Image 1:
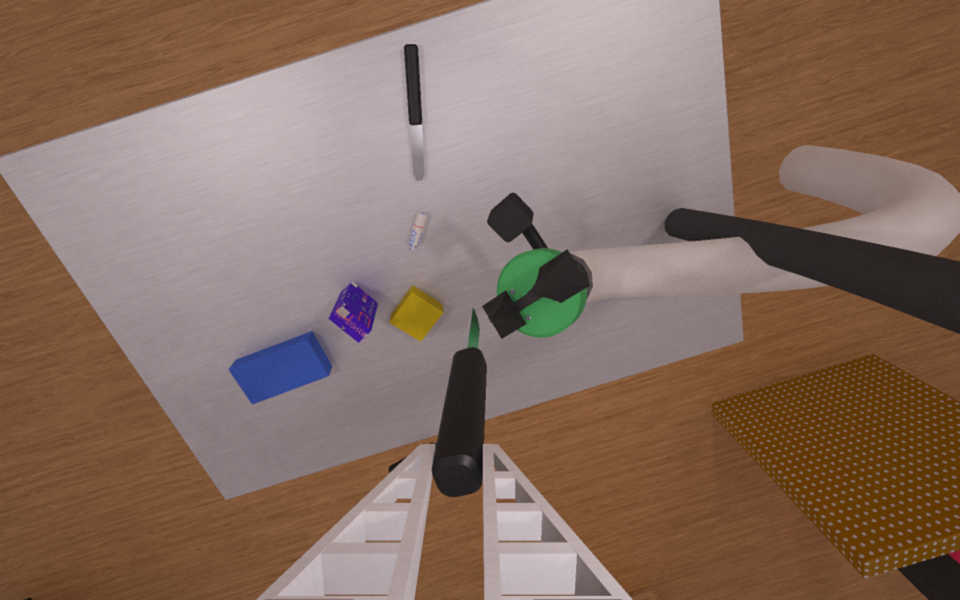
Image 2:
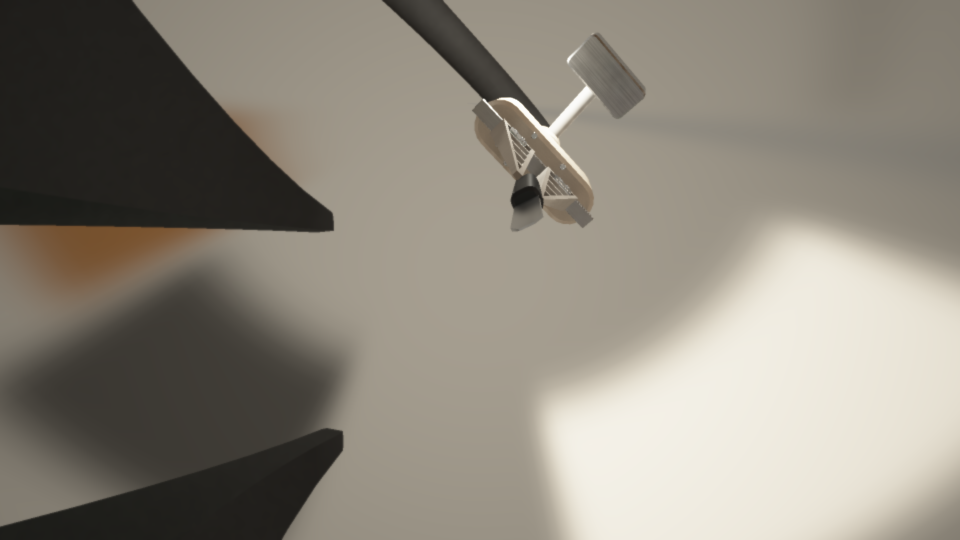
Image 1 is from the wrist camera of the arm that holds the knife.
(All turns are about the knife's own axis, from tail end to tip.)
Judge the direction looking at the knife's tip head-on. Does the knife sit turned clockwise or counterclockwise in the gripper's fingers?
clockwise
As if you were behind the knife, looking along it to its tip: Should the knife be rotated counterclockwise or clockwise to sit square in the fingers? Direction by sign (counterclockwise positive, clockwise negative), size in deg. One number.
-18
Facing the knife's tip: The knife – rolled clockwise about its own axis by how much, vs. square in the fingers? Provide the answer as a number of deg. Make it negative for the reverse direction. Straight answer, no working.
18
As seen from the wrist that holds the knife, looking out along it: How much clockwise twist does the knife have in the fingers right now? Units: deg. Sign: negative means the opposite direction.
-18
